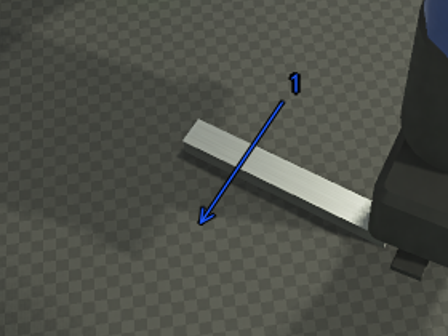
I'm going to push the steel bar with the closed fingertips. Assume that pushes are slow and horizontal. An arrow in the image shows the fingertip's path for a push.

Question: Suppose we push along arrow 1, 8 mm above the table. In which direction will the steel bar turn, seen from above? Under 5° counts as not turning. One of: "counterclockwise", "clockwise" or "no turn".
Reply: counterclockwise
